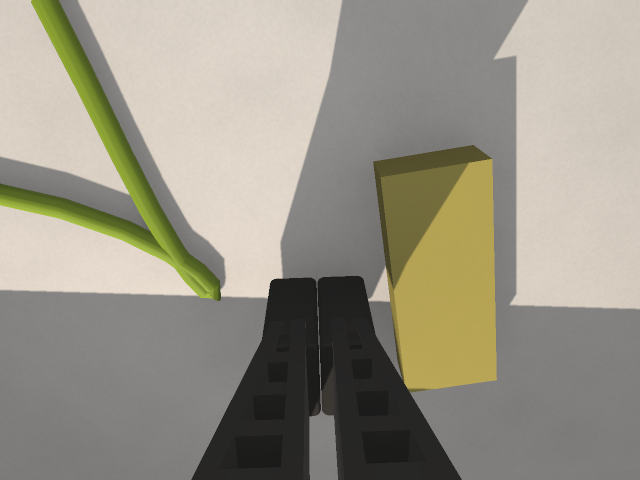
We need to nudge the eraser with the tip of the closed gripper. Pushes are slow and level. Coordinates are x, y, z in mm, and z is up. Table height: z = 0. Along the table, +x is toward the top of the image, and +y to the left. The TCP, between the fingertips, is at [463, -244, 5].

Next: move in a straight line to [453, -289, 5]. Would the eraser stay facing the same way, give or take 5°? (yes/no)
no

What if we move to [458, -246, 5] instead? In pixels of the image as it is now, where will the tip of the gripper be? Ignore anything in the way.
[324, 325]

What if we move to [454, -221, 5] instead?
[223, 340]

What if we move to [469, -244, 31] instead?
[320, 354]
